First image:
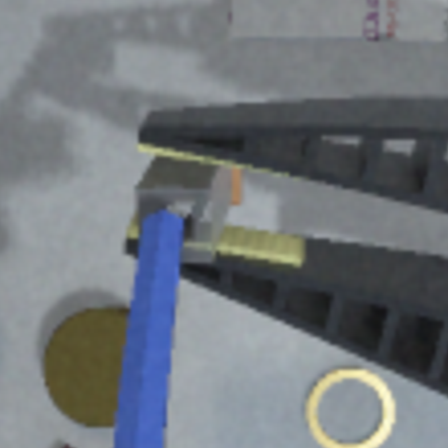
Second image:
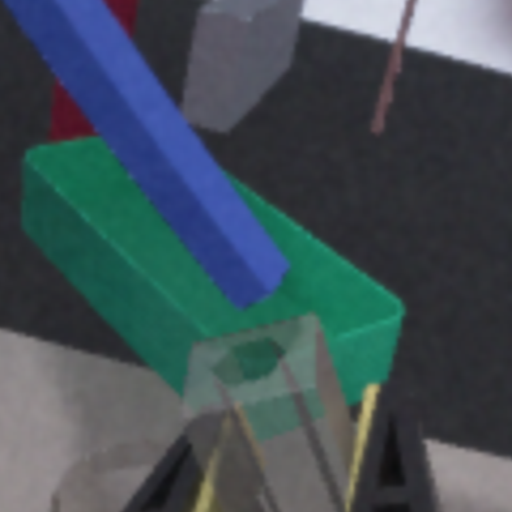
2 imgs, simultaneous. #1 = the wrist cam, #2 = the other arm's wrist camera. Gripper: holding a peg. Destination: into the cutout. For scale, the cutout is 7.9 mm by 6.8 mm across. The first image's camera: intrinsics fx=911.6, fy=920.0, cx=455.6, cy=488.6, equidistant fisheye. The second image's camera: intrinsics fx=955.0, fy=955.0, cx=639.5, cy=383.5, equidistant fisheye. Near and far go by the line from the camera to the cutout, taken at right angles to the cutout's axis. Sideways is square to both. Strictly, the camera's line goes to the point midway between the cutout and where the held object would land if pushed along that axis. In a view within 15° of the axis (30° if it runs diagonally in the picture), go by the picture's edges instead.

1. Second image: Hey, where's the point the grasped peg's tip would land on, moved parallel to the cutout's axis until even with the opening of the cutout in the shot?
(283, 352)
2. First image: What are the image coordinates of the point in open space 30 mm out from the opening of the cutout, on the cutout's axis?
(135, 315)
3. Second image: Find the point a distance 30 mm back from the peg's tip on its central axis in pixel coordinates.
(61, 14)
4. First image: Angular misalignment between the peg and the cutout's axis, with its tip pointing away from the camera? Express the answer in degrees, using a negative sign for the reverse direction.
-13.5
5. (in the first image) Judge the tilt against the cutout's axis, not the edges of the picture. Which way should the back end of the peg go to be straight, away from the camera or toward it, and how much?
Toward the camera, 13.5 degrees.
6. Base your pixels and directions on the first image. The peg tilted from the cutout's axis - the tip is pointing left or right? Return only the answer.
left
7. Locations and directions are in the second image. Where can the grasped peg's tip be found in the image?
(260, 285)
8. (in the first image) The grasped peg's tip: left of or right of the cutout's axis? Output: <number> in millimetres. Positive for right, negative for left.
-1.5
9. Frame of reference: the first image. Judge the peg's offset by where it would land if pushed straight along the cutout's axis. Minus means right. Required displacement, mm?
-1.5 mm
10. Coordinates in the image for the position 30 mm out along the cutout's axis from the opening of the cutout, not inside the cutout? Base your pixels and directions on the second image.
(148, 61)
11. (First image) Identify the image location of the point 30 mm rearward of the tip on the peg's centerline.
(146, 373)
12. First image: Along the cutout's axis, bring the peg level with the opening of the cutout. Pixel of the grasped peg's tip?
(172, 207)
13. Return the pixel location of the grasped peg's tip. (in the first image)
(164, 225)
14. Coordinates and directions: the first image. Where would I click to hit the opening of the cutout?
(173, 227)
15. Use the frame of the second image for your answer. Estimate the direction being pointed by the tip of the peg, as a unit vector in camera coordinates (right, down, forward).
[0.33, 0.64, 0.70]
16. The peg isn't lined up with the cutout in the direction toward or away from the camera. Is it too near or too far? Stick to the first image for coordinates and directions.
Too near
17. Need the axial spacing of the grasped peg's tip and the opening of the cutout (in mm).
7.6 mm
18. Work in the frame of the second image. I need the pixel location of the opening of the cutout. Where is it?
(248, 361)
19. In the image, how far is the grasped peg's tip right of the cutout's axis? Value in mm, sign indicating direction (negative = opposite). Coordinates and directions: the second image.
3.4
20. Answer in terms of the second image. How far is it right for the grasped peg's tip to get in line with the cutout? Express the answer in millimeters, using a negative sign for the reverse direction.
-3.4
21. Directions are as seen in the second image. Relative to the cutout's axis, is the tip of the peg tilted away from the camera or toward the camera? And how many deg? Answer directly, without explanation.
away, 0.1 deg
